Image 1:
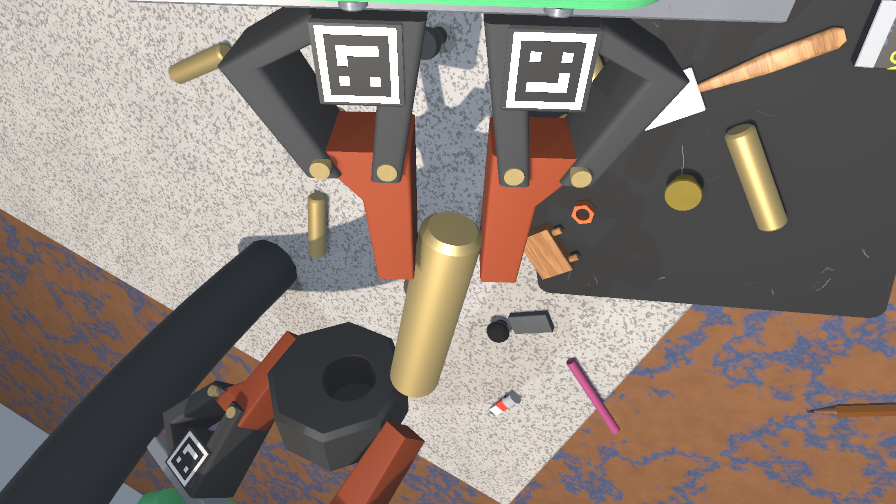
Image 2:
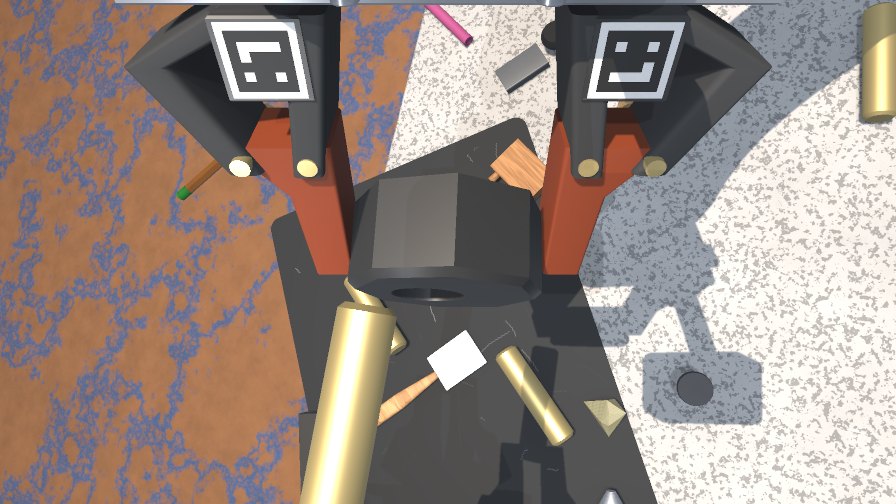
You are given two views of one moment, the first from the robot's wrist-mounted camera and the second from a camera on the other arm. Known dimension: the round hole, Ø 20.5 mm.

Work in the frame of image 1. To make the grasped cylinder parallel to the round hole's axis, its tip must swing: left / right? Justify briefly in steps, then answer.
Tip at [413, 378]
50 mm back along its center line: [437, 289]
If it were straight, that would be at [410, 287]
The difference has a component of 26.1 px right
At about 3.23 px/mm, that's 26.1 / 3.23 = 8.1 mm
Its back end leans asin(8.1 / 50) = 9° that way, so its tip points left
Final answer: Right
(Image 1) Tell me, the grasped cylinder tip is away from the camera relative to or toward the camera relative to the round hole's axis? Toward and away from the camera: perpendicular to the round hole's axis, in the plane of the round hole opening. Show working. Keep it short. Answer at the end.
Image 1: tip at [413, 378], round hole at [349, 377]
Image 2: tip at [368, 305], round hole at [427, 295]
Let g be the gap along the axis, d the offset away from image 1's camera, and s the offset to the right in image 1
s ≈ 23.6 mm
In image 1 it looks -5.8 mm out along the axis: 0.56 g + 0.82 d - 0.08 s = -5.8
In image 2 it looks 4.0 mm out along the axis: 0.99 g + 0.09 d + 0.14 s = 4.0
Solving: g = 1.2 mm, d = -5.6 mm
Final answer: Toward
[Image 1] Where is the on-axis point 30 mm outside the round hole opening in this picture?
[340, 327]
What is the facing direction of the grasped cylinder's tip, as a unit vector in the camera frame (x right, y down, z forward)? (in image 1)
[-0.19, 0.71, 0.68]
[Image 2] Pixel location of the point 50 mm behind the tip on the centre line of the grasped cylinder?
[337, 474]
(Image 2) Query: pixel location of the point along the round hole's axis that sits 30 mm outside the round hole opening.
[421, 408]
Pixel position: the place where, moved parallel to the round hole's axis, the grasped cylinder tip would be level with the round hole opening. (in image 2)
[369, 300]
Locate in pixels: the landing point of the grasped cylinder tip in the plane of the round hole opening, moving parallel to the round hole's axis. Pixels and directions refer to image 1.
[413, 380]
